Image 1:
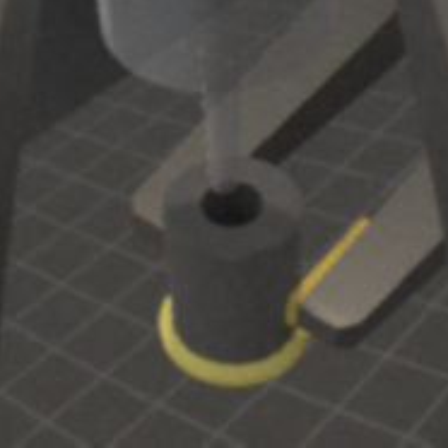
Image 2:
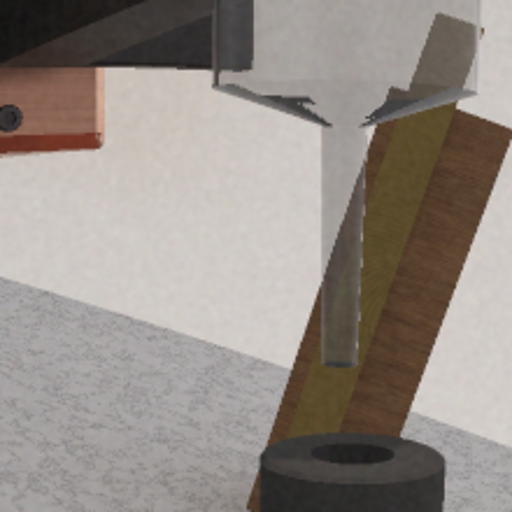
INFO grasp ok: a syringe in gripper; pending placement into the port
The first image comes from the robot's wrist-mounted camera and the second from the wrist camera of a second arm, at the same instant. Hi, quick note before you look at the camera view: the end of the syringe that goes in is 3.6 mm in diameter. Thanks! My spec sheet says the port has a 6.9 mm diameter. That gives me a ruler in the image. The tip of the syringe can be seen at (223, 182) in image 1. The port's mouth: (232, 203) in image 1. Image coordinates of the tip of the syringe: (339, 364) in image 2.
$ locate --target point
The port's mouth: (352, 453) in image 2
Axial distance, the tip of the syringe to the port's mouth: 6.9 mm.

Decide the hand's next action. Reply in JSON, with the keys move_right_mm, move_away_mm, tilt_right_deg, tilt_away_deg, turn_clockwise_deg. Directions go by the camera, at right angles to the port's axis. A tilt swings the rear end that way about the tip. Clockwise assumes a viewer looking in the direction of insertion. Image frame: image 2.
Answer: {"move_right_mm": 1.2, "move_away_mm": -2.9, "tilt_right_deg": 0, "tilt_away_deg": 0, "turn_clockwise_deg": 0}
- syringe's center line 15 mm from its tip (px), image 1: (219, 76)
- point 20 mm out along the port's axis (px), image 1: (228, 69)
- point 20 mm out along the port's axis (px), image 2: (358, 207)
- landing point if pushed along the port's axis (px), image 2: (338, 444)
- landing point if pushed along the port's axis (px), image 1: (224, 225)
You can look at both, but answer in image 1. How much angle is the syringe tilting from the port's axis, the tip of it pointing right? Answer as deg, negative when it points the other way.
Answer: 0
